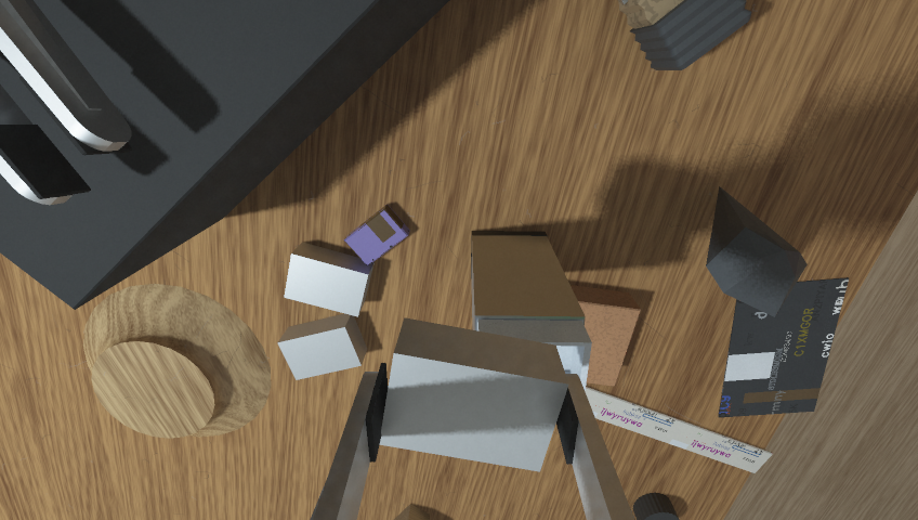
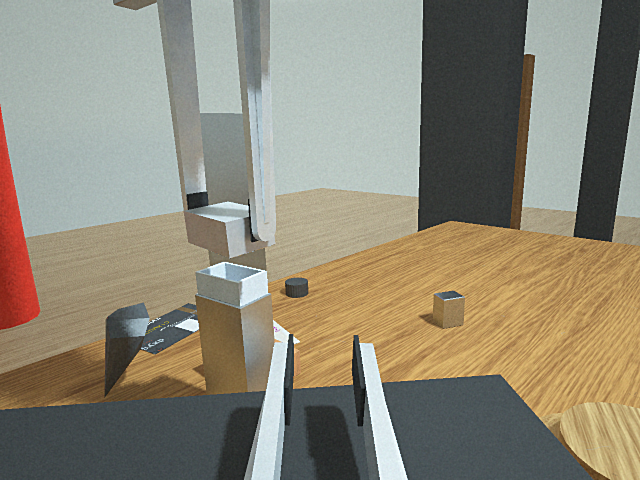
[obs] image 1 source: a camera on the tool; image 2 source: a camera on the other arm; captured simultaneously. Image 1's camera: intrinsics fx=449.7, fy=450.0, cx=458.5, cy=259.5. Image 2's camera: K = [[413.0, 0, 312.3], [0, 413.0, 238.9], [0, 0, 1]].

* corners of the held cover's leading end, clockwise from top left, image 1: (404, 317), (555, 344), (531, 423), (390, 399)
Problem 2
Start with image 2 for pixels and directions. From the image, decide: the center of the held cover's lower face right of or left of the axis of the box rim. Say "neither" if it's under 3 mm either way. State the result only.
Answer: neither
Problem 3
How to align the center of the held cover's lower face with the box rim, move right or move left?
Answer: left
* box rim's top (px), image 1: (533, 370)
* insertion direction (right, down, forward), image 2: [0.04, 0.97, 0.25]
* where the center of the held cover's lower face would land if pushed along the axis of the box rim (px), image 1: (470, 326)
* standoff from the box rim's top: 21.6 mm
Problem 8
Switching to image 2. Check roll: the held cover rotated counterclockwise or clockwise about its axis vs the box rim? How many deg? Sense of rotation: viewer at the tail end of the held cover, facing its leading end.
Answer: clockwise, 10.5 degrees
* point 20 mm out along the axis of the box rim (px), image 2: (227, 235)
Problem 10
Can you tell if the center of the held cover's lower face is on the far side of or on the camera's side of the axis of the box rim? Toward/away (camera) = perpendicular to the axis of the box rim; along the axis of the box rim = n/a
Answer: camera's side
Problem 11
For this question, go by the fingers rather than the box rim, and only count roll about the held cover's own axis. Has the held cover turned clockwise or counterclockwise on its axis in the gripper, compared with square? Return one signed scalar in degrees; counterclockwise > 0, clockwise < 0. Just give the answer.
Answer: -10.5
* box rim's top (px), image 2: (230, 271)
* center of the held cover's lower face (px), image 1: (470, 372)
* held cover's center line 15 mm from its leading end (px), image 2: (226, 212)
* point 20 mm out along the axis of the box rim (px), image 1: (543, 417)
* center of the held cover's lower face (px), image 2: (230, 243)
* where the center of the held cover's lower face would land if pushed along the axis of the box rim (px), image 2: (234, 287)
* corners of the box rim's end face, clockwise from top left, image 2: (195, 271), (224, 261), (266, 271), (238, 282)
